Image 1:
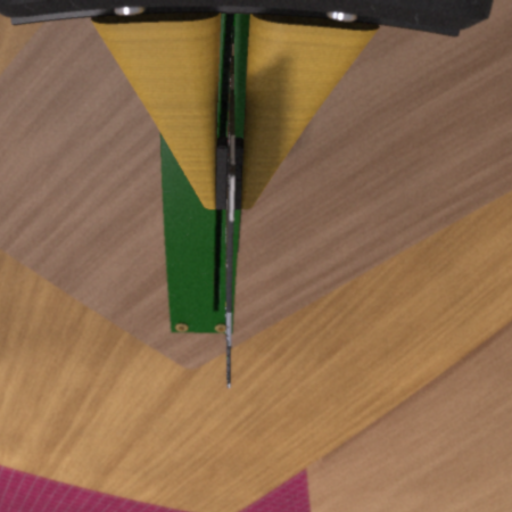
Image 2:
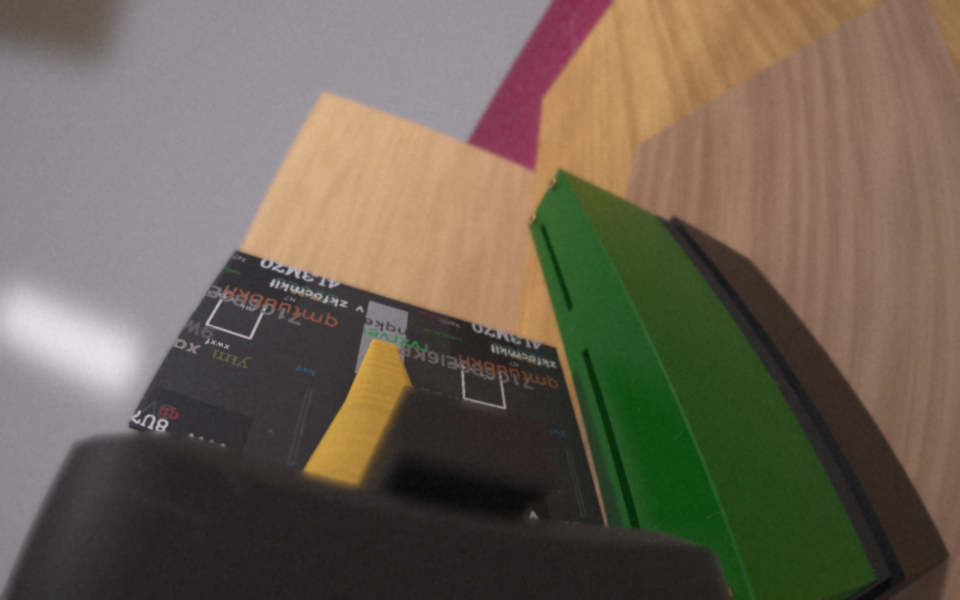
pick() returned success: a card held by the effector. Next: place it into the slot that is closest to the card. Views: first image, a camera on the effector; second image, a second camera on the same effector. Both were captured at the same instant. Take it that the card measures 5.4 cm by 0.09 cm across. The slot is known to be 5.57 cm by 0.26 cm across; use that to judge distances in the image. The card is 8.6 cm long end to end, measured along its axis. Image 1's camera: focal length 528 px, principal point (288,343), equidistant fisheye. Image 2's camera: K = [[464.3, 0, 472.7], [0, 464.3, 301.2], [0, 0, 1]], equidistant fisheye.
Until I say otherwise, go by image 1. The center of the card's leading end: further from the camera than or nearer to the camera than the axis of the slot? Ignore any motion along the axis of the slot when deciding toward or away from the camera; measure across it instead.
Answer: further

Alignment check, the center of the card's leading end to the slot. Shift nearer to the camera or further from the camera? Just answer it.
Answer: nearer

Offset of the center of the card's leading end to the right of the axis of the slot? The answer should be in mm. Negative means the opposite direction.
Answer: 1.7

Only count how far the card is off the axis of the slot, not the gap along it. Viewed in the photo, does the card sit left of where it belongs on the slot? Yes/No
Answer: No

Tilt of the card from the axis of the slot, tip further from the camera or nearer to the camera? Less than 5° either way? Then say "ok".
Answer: ok

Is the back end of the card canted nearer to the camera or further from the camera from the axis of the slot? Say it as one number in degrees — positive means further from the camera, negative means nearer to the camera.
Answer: -1

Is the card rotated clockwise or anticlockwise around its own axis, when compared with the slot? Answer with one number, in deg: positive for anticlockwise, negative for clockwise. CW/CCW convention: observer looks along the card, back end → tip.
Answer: 1

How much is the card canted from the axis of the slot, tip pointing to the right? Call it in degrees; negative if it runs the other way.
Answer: -1
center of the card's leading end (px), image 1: (229,107)
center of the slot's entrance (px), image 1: (224,94)
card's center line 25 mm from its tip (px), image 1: (229,144)
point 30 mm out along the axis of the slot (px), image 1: (222,137)
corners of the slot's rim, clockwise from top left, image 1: (226,13), (234,13), (224,167), (217,166)
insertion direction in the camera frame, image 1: [-0.07, -0.77, 0.63]
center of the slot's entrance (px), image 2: (607,431)
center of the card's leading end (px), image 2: (578,425)
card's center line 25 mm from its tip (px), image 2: (477,403)
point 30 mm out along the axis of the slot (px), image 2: (491,403)
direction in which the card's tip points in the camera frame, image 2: [0.92, 0.29, 0.27]
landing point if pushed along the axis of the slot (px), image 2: (602,431)
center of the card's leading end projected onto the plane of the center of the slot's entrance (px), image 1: (230,98)

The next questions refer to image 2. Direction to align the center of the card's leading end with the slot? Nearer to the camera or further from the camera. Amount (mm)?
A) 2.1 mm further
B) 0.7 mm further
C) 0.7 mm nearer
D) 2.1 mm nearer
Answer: D

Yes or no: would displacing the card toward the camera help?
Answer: Yes

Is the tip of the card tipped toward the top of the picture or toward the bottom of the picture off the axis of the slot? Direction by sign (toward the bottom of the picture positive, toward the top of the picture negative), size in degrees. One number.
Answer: -1

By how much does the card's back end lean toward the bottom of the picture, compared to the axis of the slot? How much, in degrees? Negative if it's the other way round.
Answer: 1
